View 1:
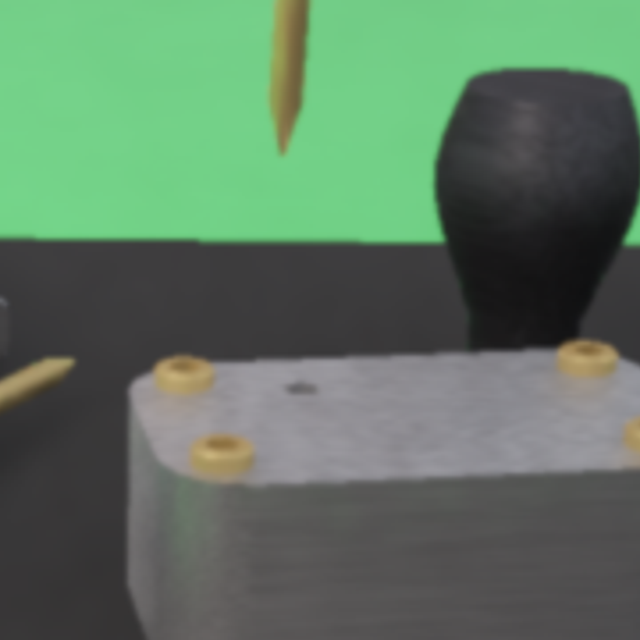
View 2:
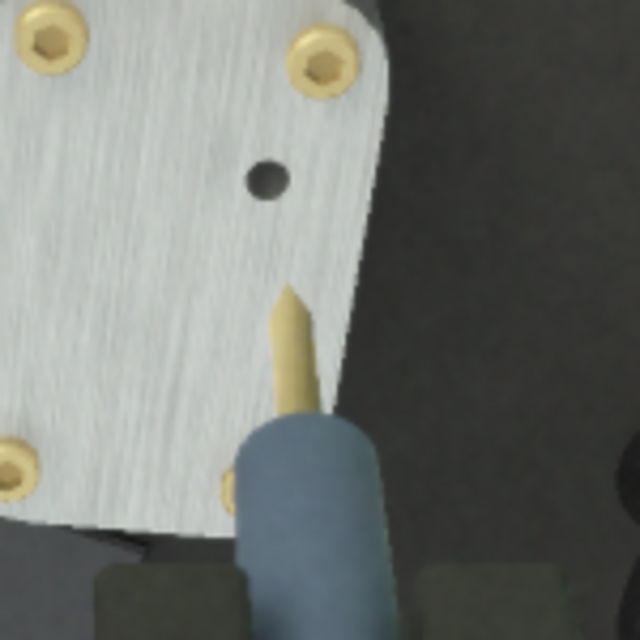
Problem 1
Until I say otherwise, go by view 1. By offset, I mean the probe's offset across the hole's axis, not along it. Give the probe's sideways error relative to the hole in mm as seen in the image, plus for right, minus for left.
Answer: -3 mm

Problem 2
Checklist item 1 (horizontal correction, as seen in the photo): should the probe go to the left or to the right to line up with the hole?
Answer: Right

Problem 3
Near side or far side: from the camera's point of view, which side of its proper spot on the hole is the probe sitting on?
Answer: Near side

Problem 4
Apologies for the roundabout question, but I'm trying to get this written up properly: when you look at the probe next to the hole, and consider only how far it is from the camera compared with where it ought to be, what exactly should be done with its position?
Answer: Move it farther from the camera

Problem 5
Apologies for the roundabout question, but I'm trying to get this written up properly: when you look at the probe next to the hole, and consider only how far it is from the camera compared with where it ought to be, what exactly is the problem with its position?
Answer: It's too close to the camera
